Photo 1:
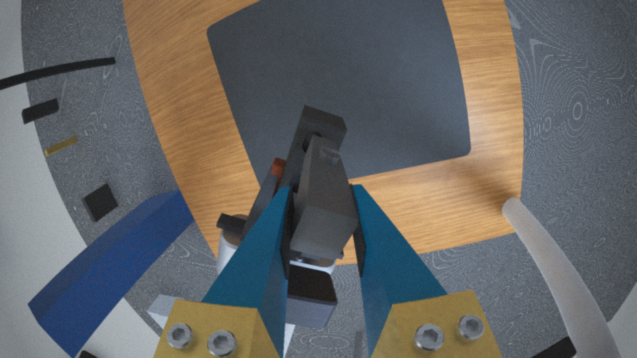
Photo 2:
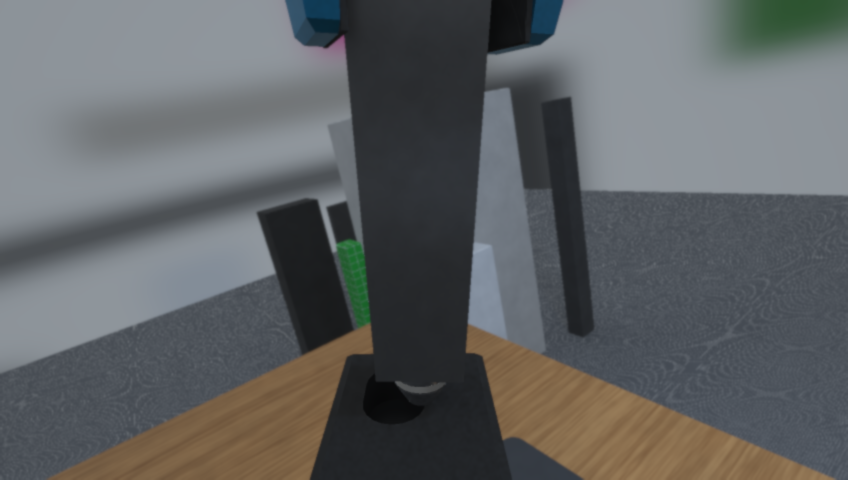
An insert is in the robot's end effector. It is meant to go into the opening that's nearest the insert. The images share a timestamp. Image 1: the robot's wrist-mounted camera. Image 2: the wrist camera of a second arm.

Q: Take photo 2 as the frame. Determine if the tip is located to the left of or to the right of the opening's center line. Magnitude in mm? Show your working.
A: Tip at (421, 391), opening at (395, 392)
Gap along the axis ≈ 0.2 mm
Pushed straight in, it lands at (421, 392)
Its miss has a component of 26.5 px to the right
Scale that way ≈ 5.67 px/mm
Offset = 26.5 / 5.67 = 4.7 mm
Answer: 4.7 mm right
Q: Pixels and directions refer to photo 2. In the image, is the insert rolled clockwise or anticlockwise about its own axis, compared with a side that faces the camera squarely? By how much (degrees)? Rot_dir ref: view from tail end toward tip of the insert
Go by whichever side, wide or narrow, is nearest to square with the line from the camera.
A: 2° clockwise
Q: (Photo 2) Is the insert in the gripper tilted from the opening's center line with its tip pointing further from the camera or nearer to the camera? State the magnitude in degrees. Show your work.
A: If it were straight, the insert would be seen about 53° from end-on
It's seen about 53° from end-on
Its tail end leans 53 - 53 = 0°
Answer: 0°
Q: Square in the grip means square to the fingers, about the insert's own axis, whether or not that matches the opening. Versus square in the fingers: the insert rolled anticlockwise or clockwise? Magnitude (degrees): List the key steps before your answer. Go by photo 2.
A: Across its tip, its midline runs from (407, 391) to (435, 391)
Square in the fingers, that would run from (408, 394) to (434, 388)
So it's rolled about 23° clockwise
Answer: 23° clockwise
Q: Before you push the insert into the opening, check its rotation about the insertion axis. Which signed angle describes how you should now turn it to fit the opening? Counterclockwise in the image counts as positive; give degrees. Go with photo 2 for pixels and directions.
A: +2°
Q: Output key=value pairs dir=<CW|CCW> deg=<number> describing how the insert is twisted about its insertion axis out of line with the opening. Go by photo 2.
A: dir=CW deg=2
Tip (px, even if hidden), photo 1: (319, 145)
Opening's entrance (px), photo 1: (312, 143)
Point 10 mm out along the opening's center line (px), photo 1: (312, 149)
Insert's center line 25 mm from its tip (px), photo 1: (320, 163)
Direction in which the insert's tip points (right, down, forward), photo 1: [0.00, -0.50, 0.86]
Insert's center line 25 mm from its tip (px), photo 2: (420, 258)
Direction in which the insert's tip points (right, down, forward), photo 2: [0.00, 0.95, 0.30]
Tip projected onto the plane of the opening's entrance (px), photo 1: (319, 145)
